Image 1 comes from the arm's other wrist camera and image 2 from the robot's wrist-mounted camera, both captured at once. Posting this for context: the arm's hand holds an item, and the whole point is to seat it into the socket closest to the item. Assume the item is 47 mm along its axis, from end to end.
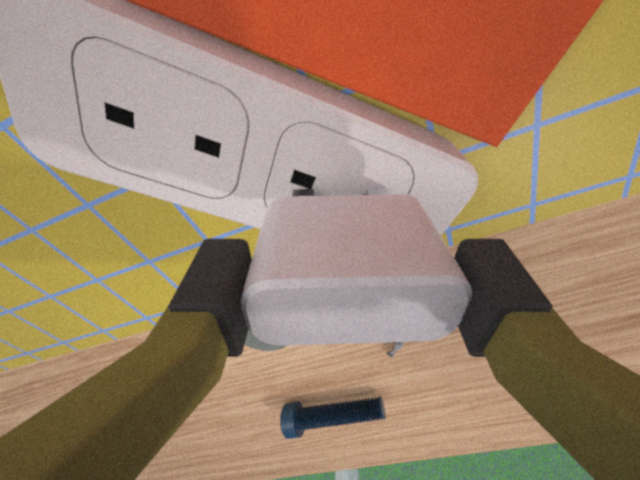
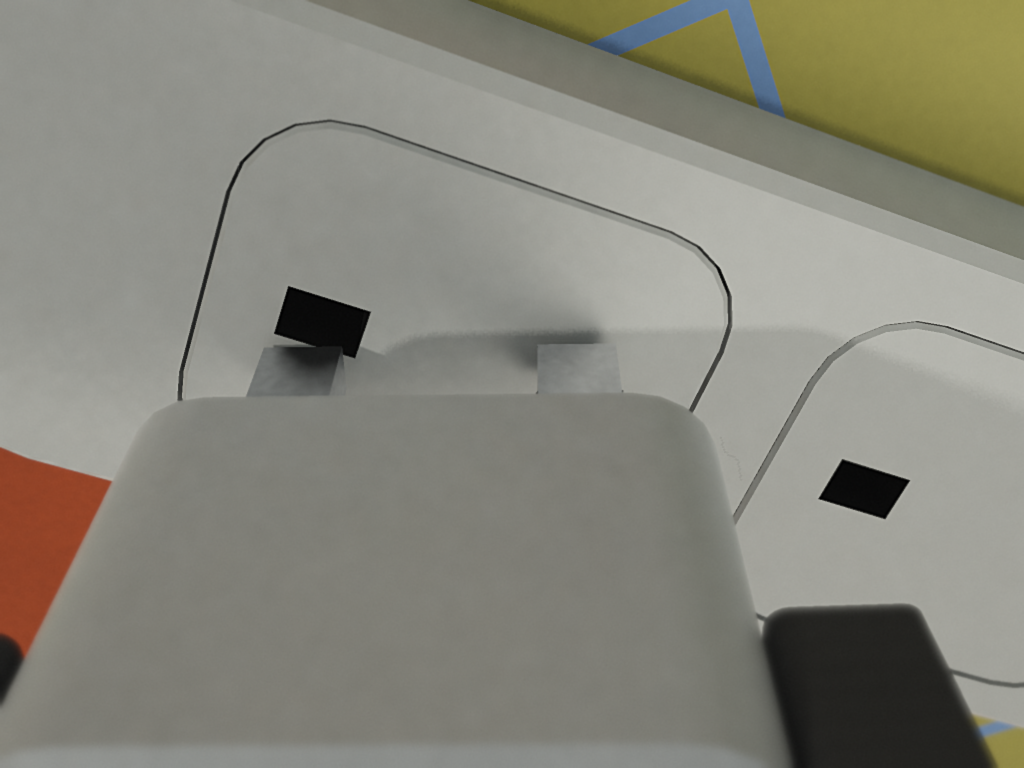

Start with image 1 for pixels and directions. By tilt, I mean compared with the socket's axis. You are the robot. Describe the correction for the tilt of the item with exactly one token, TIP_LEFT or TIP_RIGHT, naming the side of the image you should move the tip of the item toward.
TIP_RIGHT
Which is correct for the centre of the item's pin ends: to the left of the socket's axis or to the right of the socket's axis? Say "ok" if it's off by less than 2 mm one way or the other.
ok
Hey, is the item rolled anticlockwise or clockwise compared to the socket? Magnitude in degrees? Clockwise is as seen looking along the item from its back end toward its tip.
21° anticlockwise
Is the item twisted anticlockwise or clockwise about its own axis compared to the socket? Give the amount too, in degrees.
21° anticlockwise
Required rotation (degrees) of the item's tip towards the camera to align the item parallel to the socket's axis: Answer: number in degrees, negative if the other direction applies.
+3
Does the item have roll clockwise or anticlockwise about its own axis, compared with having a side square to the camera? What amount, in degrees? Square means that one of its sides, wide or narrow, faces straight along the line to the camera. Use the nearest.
8° clockwise
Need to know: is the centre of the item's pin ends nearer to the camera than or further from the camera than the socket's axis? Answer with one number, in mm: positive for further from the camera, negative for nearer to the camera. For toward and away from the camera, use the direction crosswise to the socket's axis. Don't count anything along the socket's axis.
+0.4
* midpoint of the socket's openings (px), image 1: [337, 191]
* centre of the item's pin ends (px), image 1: [340, 193]
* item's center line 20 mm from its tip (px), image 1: [345, 230]
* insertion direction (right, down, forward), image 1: [0.00, -0.64, 0.77]
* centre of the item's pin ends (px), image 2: [441, 363]
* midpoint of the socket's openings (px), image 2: [451, 362]
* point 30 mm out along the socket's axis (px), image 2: [442, 602]
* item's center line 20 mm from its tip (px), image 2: [423, 519]
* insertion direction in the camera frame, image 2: [-0.03, -0.50, 0.87]
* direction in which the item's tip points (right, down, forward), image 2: [0.01, -0.54, 0.84]
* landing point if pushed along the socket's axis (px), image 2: [441, 359]
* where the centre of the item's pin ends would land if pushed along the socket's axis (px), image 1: [340, 192]
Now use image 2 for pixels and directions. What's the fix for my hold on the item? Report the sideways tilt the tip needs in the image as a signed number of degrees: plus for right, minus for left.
-2°
